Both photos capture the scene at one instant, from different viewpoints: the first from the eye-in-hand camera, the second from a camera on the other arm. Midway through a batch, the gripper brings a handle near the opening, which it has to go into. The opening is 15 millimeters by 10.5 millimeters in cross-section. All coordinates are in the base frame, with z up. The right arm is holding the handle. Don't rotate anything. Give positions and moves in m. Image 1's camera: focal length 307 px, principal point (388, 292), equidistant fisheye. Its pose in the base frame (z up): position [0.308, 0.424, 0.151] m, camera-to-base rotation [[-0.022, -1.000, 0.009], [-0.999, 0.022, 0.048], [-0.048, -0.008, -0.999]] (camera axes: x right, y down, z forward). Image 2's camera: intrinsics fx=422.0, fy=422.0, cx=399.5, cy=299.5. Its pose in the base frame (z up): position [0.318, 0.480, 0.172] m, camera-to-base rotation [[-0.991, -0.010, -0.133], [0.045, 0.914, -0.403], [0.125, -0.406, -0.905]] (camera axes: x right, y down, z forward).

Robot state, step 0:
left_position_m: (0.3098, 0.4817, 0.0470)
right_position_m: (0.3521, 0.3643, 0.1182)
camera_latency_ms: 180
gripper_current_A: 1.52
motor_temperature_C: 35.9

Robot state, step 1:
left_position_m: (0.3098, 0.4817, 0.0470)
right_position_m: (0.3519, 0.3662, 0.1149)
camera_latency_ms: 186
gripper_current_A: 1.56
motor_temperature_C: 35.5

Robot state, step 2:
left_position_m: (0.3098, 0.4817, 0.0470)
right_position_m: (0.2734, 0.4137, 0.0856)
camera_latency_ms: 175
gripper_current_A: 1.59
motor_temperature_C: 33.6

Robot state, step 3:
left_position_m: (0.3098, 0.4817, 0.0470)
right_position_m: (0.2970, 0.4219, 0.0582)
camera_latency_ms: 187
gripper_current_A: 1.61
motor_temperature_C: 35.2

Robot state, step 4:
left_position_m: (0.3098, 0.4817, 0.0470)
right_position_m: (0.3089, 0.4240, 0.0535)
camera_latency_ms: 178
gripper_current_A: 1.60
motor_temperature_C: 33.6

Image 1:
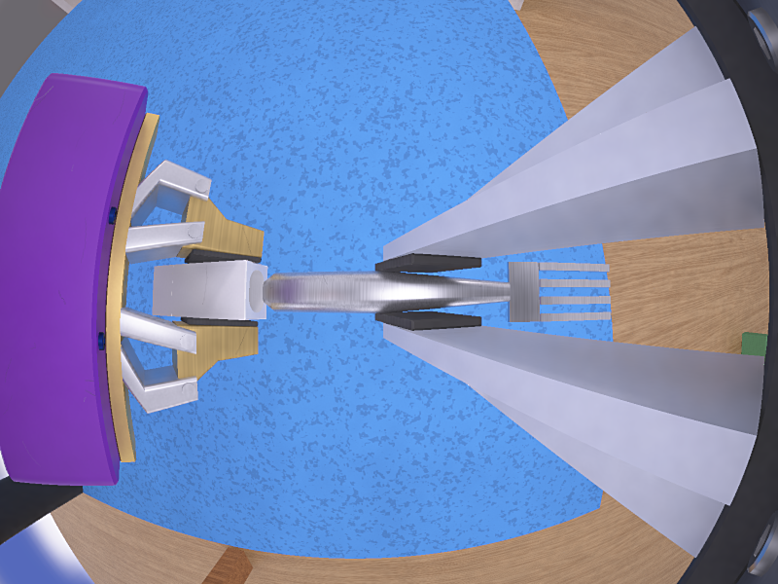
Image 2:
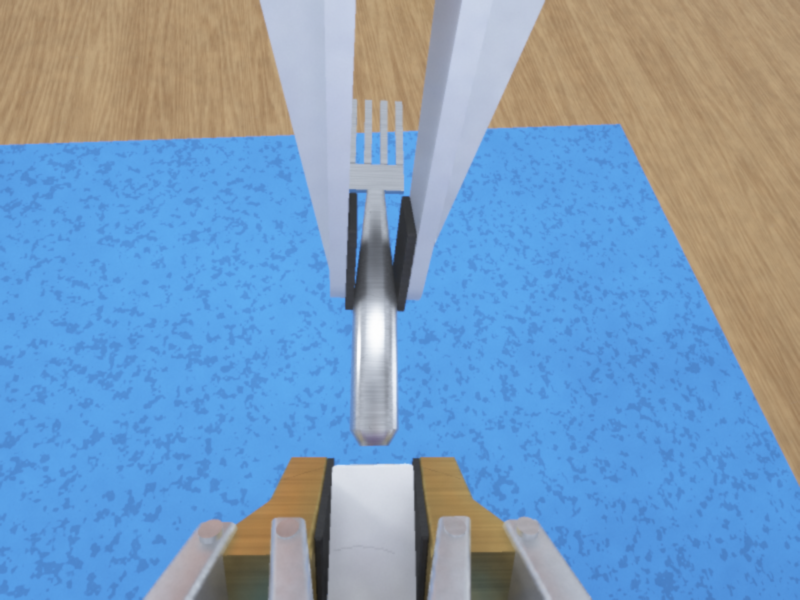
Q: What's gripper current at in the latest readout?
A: 1.60 A
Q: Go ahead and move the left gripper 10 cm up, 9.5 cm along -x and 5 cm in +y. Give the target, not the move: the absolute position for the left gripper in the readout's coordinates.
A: (0.2148, 0.5317, 0.1470)
